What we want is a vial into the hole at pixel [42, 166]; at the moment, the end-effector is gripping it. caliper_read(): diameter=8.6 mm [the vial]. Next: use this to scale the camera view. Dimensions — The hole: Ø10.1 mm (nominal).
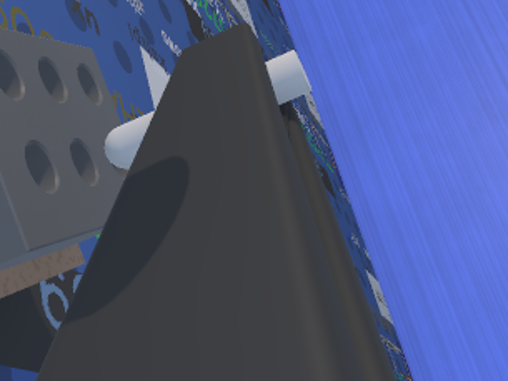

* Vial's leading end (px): (107, 155)
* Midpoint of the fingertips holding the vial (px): (240, 81)
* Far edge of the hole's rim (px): (53, 162)
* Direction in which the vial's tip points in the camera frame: [-0.91, 0.39, 0.11]
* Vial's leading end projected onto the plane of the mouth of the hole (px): (63, 174)
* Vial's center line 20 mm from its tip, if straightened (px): (197, 115)
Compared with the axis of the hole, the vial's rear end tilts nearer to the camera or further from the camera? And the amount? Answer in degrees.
3.8° further
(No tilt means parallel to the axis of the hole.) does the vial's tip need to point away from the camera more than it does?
yes
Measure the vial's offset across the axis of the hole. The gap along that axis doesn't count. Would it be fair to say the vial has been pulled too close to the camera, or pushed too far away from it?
pushed
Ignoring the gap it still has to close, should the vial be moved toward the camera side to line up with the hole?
Yes
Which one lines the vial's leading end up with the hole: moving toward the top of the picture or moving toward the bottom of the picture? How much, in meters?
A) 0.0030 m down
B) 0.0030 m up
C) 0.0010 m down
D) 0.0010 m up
B
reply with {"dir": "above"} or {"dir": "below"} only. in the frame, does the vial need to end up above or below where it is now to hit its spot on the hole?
{"dir": "above"}
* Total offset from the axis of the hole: 0.0075 m
